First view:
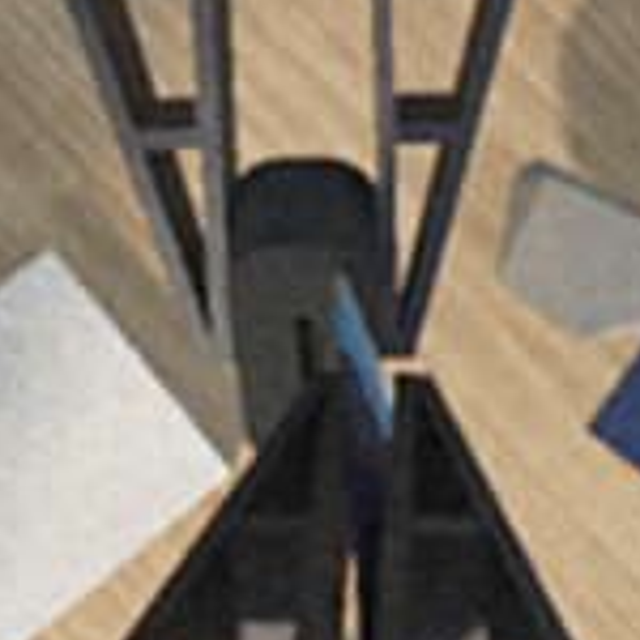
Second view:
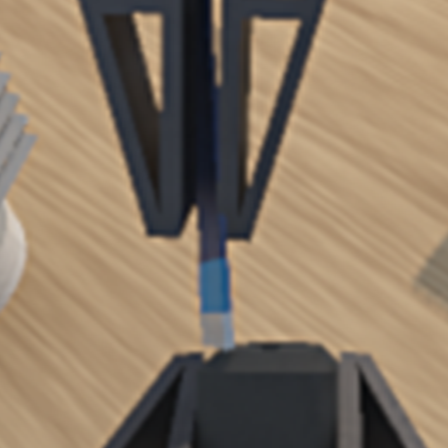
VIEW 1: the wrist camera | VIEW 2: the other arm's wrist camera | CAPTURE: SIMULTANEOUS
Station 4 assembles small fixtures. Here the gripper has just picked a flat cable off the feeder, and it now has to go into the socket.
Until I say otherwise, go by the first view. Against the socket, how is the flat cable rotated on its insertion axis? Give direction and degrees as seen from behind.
Anticlockwise 13°
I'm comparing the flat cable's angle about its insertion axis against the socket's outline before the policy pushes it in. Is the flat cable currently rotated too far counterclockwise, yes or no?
Yes.
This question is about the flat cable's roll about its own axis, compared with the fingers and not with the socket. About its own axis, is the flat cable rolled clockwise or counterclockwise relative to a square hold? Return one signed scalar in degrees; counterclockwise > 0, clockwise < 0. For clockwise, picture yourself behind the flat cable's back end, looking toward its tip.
13
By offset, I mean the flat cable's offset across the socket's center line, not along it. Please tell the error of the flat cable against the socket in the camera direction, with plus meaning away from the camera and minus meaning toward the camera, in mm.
-8 mm
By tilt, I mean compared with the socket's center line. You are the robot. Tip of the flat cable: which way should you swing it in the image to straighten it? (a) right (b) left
a
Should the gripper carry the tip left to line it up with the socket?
yes
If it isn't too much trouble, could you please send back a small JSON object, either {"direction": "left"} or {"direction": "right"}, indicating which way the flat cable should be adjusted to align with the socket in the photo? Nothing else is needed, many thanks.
{"direction": "left"}
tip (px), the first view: [360, 329]
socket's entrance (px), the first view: [312, 375]
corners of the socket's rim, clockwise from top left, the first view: [296, 317], [319, 317], [328, 429], [306, 429]
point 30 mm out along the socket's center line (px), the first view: [307, 613]
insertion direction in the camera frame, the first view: [-0.02, -0.73, 0.68]
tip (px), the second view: [217, 346]
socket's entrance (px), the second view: [268, 346]
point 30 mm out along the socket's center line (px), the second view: [268, 104]
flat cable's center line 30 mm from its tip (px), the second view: [203, 92]
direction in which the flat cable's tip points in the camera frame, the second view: [0.06, 1.00, -0.01]
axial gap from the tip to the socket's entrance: 0 mm
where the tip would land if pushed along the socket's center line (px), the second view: [217, 348]
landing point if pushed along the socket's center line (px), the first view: [360, 327]
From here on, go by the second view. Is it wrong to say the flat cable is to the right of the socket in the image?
Yes
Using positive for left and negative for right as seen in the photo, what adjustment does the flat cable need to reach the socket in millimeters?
-6 mm
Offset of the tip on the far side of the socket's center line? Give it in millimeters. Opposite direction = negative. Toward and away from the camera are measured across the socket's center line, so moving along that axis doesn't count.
-8
